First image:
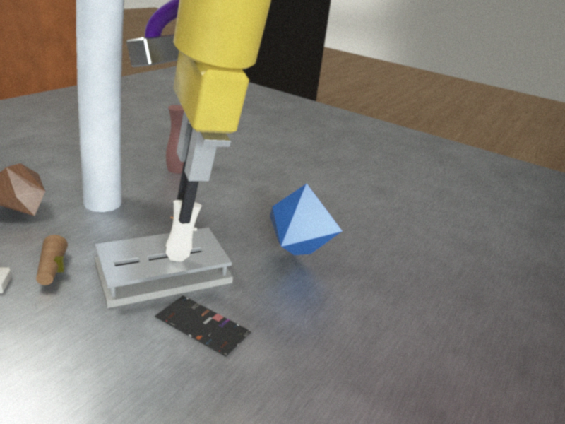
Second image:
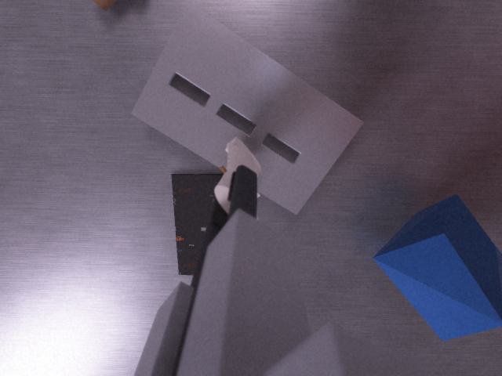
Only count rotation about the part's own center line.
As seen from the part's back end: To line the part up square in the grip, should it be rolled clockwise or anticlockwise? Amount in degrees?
16° anticlockwise
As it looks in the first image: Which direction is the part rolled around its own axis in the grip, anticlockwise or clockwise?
Clockwise
